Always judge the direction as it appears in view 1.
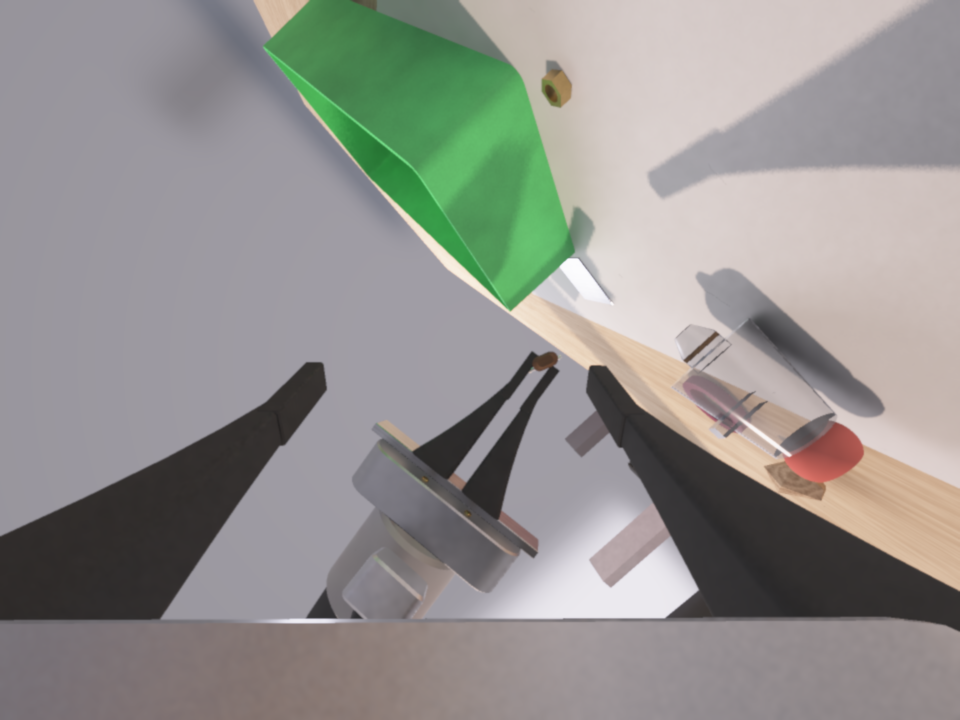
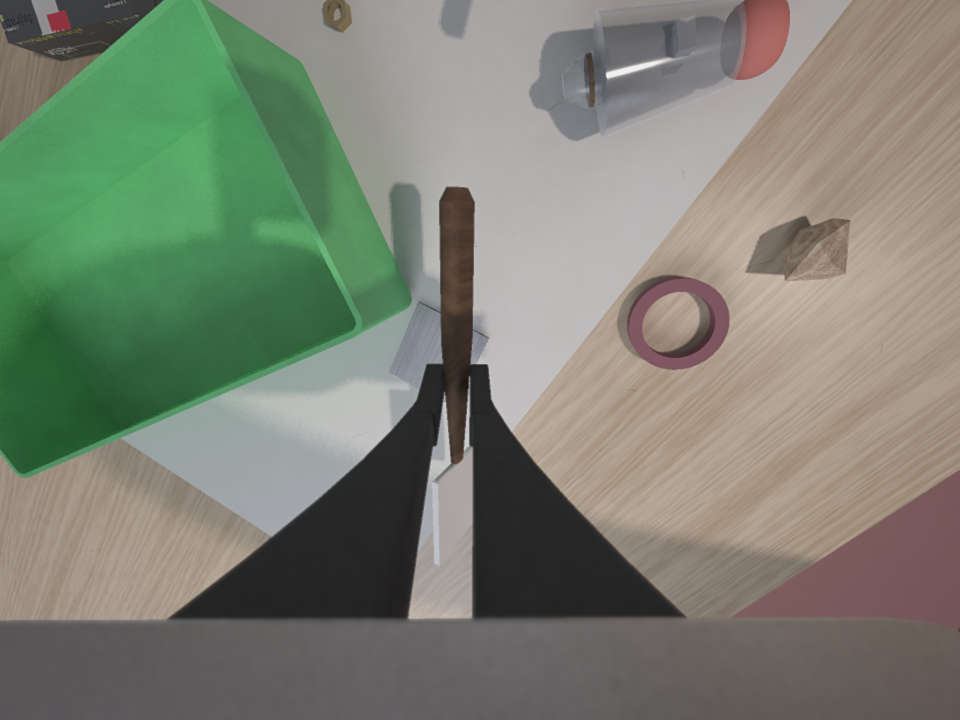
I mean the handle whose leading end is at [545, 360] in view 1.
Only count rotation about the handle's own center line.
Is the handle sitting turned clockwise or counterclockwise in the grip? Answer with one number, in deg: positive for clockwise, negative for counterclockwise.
29.3
